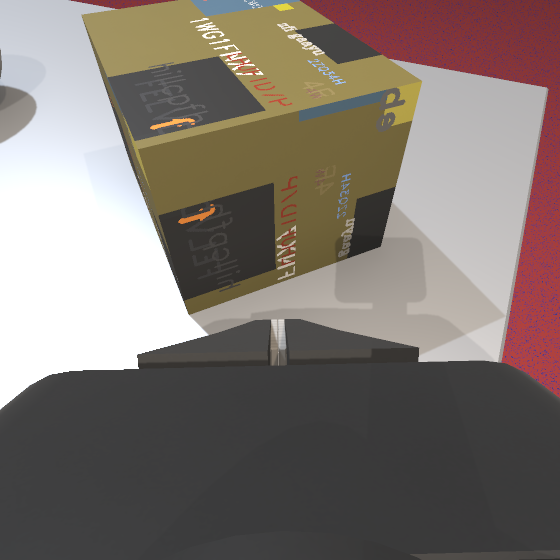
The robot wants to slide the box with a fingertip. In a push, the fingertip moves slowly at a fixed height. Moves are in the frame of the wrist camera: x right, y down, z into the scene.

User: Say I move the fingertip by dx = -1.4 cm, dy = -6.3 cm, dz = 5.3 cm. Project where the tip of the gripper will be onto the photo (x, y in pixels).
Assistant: (250, 203)

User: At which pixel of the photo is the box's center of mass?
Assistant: (236, 135)

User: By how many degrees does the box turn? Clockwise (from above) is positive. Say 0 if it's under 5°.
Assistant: 0

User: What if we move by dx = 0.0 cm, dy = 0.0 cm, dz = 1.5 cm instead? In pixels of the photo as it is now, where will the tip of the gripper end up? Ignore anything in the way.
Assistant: (278, 335)

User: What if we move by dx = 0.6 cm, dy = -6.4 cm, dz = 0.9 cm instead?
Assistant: (293, 178)
